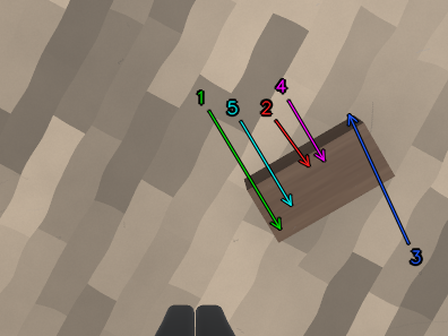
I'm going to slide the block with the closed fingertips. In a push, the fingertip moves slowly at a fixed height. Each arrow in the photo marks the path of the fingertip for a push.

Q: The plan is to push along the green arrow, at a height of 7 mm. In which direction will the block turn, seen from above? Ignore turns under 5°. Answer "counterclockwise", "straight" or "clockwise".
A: counterclockwise
